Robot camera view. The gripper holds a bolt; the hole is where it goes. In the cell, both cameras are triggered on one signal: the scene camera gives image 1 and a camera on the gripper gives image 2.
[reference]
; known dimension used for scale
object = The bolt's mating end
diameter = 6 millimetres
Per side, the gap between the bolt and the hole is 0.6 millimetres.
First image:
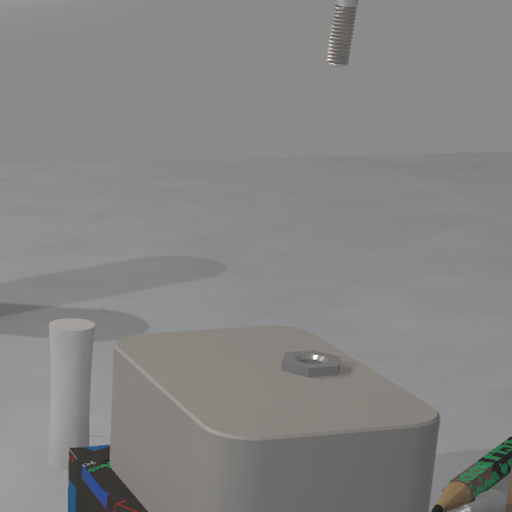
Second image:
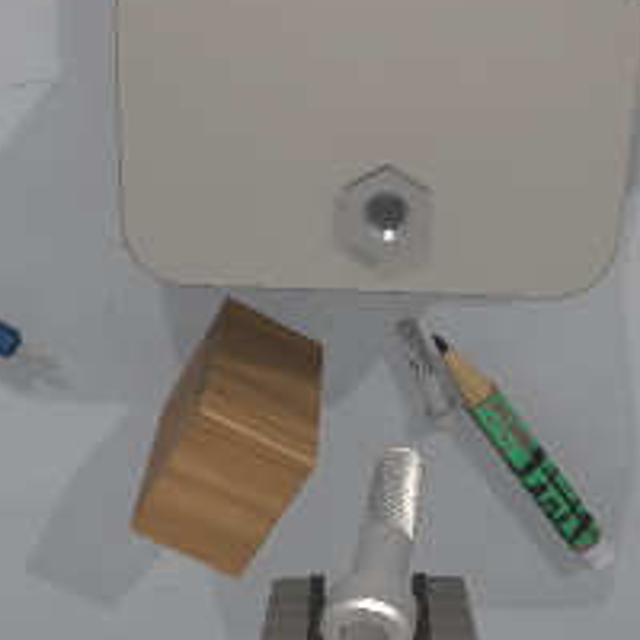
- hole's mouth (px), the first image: [311, 359]
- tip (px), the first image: [337, 63]
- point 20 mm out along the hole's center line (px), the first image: [317, 291]
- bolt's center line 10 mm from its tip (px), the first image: [342, 25]
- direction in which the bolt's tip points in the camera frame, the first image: [-0.01, 0.88, 0.47]
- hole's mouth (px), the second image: [385, 215]
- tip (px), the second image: [401, 466]
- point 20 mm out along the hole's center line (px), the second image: [388, 258]
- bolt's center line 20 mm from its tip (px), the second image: [379, 569]
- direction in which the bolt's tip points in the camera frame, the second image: [0.12, -0.45, 0.88]
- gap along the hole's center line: 83.1 mm
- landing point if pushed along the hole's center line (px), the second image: [386, 216]
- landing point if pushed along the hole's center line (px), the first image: [311, 358]
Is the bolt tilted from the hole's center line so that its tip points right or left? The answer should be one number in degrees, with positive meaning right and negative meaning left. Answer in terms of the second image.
8
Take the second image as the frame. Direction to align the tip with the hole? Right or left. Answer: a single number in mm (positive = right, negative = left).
-0.1
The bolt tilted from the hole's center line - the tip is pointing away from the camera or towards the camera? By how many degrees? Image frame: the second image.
1° away
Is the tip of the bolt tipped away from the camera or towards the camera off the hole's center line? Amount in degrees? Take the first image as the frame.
7° away
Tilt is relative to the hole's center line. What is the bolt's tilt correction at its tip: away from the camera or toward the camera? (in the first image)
The tip needs 7° toward the camera.
